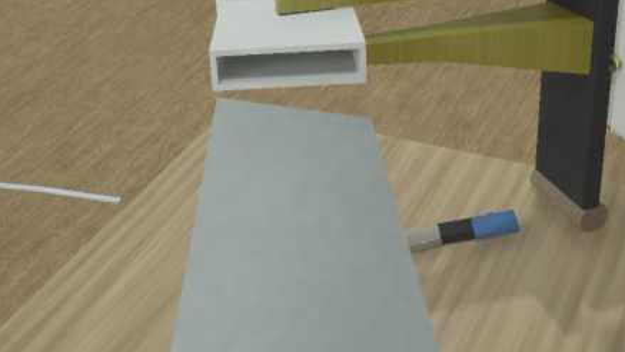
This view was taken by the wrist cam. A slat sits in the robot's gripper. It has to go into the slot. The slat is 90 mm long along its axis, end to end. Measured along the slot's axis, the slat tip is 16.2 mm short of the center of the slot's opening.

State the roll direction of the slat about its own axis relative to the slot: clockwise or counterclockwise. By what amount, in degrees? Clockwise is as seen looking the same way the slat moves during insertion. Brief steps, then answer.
Across its tip, its midline runs from (215, 111) to (367, 131)
Matched to the slot, that would run from (215, 125) to (369, 117)
So it's rolled about 12° clockwise
So: clockwise, 12°
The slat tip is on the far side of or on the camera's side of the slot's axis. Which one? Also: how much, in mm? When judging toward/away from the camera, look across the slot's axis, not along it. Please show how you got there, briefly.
Tip at (292, 121), slot at (288, 66)
Gap along the axis ≈ 16.2 mm
Pushed straight in, it lands at (290, 87)
Its miss has a component of 20.9 px away from the camera
Scale that way ≈ 4.18 px/mm
Offset = 20.9 / 4.18 = 5.0 mm
So: far side, 5.0 mm
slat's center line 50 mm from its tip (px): (301, 299)
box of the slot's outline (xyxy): [215, 48, 359, 84]
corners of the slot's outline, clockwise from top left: (215, 56), (359, 48), (359, 77), (218, 84)
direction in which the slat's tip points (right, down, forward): [-0.01, -0.30, 0.95]
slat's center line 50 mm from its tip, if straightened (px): (301, 299)
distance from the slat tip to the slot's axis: 5.0 mm
